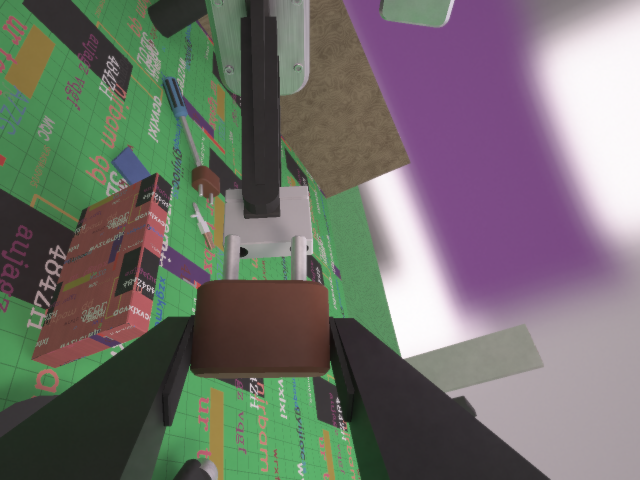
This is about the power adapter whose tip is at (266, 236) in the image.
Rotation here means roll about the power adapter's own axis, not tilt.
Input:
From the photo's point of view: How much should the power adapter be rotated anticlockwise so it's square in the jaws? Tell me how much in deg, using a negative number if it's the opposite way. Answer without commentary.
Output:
-3
